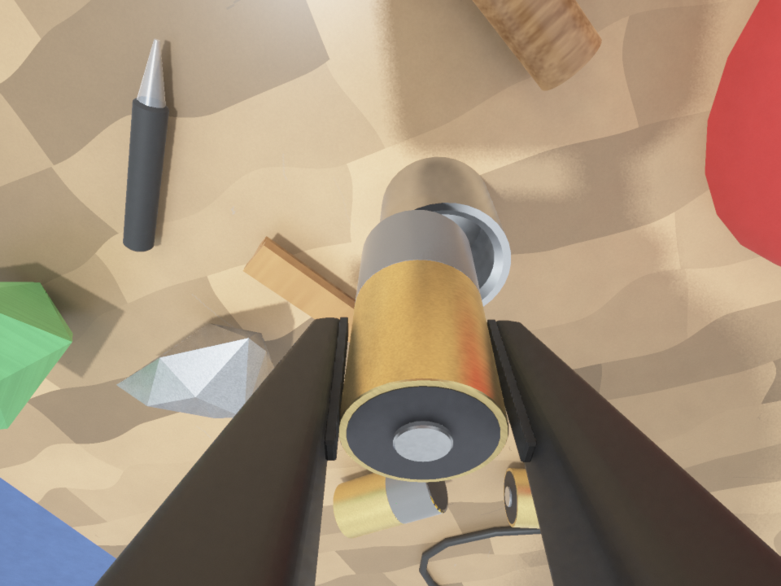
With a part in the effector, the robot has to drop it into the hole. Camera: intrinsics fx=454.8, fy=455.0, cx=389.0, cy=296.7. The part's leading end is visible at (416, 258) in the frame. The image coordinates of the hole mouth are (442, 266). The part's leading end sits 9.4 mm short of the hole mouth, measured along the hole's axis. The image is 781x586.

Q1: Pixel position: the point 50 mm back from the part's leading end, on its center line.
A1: (422, 438)

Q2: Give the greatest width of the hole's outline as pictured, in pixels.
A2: 105 px

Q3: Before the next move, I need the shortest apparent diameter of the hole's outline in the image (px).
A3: 89 px

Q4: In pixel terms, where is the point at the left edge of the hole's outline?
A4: (390, 270)

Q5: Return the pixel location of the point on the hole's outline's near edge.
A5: (439, 218)

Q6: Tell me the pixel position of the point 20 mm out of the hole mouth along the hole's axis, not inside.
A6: (448, 310)

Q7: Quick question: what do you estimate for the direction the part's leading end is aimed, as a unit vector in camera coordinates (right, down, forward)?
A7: [0.03, -0.61, 0.79]

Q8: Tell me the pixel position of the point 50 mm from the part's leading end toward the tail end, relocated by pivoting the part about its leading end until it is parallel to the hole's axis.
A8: (422, 425)

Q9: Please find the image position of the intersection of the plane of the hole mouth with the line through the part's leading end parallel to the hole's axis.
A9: (415, 240)

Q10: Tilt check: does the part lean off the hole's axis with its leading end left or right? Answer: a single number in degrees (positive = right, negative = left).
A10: 0

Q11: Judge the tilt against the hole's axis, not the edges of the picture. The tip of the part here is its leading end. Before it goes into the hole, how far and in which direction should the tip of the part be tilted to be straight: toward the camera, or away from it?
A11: 3° away from the camera

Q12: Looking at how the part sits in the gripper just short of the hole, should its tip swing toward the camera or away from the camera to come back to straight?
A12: Its tip should swing 3° away from the camera.

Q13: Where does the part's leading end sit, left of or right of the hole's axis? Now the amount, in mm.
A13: left, 6.4 mm

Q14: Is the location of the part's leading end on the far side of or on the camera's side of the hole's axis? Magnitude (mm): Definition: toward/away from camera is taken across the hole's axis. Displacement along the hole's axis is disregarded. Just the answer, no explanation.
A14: camera's side, 8.4 mm

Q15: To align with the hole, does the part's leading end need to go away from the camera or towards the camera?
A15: away
